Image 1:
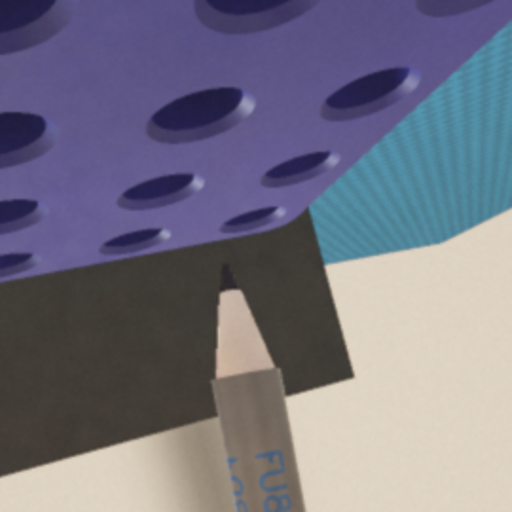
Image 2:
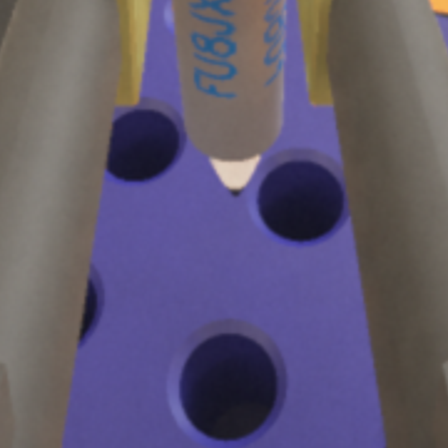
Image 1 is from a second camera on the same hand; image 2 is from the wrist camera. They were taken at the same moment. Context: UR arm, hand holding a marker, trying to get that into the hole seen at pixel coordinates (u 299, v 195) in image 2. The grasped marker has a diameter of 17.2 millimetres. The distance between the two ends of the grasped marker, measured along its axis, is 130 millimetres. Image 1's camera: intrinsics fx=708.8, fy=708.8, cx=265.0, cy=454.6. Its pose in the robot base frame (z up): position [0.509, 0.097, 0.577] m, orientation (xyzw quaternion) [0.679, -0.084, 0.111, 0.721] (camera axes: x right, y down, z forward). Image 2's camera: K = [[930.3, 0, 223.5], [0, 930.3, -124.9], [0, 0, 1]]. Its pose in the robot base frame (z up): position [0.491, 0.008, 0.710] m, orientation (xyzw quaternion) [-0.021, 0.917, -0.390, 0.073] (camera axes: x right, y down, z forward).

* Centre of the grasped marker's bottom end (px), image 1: [225, 264]
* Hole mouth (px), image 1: [161, 192]
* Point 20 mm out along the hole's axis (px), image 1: [182, 267]
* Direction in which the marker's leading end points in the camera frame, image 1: [-0.18, -0.98, -0.07]
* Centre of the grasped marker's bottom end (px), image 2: [235, 193]
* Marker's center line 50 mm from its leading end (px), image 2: [230, 38]
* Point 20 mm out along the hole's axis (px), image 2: [293, 148]
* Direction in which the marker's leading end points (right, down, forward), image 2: [0.03, 0.72, 0.69]
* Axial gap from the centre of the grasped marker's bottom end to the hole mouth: 25 mm
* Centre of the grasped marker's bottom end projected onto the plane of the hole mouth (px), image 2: [248, 249]
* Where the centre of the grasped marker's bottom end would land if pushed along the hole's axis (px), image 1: [197, 165]

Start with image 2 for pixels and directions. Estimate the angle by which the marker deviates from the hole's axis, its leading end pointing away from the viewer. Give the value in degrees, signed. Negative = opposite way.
+1

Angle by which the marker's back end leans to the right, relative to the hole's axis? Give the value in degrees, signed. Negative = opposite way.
+5

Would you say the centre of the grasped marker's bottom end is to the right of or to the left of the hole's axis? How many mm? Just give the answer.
Left, 13 mm

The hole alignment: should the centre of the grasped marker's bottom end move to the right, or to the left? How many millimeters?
Right, 13 mm

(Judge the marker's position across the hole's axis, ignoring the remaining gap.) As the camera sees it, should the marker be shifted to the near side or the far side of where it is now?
the far side

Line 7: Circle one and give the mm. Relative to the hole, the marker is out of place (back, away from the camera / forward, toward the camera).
Forward, toward the camera, 10 mm
